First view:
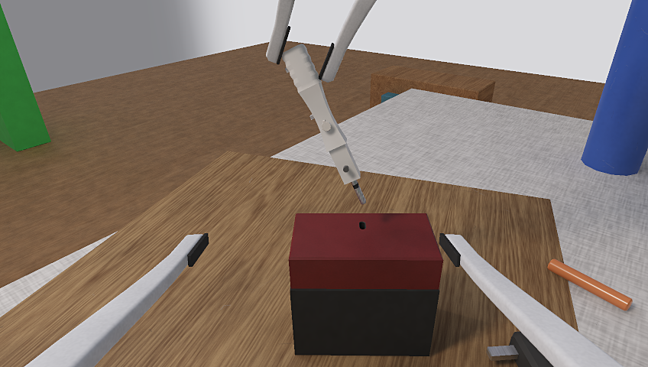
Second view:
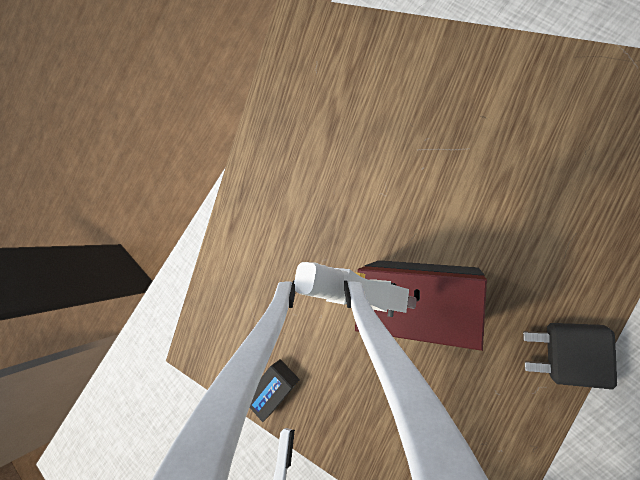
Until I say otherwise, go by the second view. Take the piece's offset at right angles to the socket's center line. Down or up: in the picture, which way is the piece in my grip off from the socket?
down

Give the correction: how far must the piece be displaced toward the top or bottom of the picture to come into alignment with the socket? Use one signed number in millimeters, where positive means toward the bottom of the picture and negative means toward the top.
-1.8 mm

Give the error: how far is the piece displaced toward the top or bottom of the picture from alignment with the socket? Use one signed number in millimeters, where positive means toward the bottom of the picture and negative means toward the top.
+1.8 mm

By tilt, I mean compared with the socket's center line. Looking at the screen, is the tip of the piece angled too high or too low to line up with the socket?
Too low

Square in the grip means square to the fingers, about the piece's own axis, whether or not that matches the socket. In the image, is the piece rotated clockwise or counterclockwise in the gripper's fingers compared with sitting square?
clockwise

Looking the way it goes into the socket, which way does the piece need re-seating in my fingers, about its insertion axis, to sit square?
Counterclockwise

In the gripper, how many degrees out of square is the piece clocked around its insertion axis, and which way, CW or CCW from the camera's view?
14° CW

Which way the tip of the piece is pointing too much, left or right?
It points too much to the right.

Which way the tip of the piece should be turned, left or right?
It should be turned to the left.

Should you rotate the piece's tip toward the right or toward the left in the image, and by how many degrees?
Toward the left, 24°
